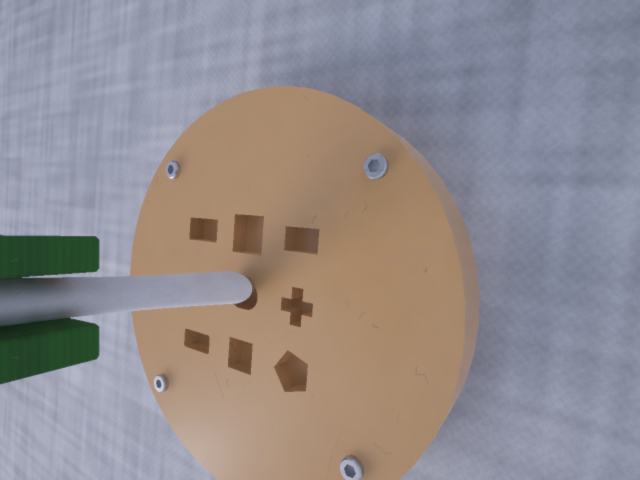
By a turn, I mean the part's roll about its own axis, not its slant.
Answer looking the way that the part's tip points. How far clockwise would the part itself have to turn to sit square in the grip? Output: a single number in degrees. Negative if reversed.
0
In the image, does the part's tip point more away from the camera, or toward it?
away
